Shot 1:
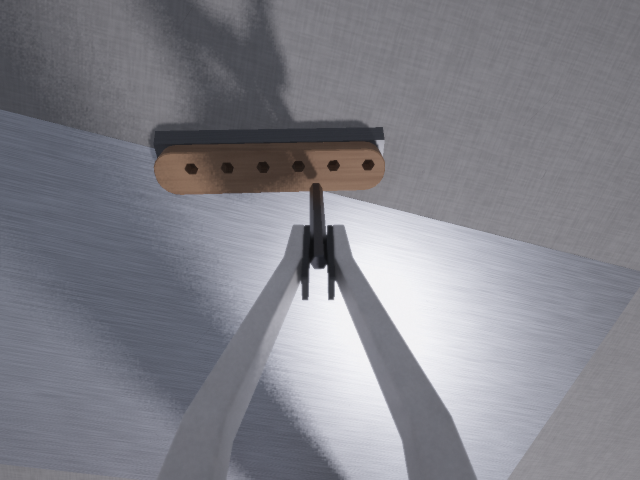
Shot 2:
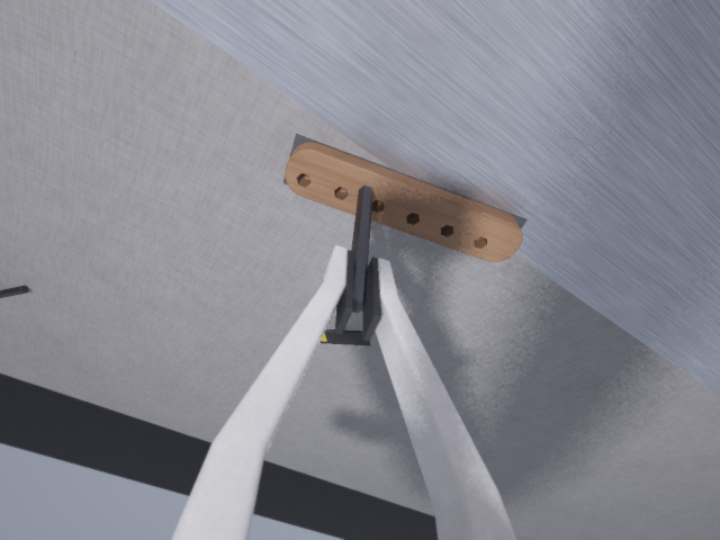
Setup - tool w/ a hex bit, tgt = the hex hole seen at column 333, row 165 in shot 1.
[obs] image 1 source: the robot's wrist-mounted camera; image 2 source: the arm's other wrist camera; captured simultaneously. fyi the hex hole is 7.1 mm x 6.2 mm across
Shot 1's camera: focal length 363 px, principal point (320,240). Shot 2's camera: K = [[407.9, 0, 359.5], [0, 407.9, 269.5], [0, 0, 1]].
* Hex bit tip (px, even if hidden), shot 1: (316,188)
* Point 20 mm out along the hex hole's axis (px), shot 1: (337,183)
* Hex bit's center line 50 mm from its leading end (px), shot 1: (317,234)
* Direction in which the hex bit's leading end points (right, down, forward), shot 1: [-0.03, -0.49, 0.87]
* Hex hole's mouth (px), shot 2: (341,193)
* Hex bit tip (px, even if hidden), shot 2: (365,191)
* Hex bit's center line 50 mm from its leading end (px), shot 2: (358,264)
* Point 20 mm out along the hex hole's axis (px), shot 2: (336,213)
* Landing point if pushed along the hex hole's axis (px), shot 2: (366,184)
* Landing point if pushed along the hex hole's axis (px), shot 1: (315,181)
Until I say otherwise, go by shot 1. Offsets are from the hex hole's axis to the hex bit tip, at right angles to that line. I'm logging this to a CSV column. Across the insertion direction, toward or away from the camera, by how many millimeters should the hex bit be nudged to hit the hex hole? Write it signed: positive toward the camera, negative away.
7
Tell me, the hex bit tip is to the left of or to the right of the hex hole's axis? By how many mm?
Left, 11 mm
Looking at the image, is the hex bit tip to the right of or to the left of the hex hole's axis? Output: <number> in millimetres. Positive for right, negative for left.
-11
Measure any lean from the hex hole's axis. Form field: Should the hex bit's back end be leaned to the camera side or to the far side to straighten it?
The back end should be leaned 6.3° to the far side.
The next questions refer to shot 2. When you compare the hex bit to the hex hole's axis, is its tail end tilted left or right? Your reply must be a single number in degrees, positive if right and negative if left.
1.0
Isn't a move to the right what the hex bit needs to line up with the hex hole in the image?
No
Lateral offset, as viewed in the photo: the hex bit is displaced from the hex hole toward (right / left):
Right
